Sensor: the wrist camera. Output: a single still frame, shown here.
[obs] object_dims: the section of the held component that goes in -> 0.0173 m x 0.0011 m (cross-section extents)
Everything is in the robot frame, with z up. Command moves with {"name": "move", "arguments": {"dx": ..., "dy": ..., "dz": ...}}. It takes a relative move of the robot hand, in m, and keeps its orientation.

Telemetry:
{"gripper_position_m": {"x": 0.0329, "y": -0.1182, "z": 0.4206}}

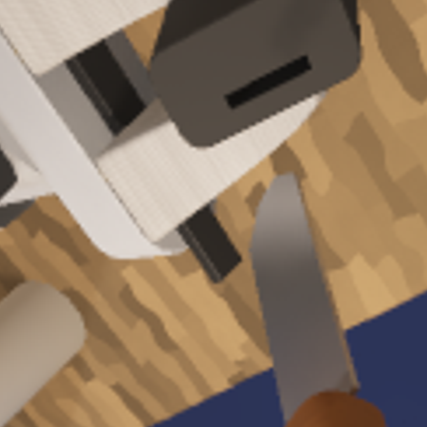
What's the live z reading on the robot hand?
0.4206
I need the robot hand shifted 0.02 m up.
{"name": "move", "arguments": {"dx": 0.0000, "dy": 0.0000, "dz": 0.0200}}
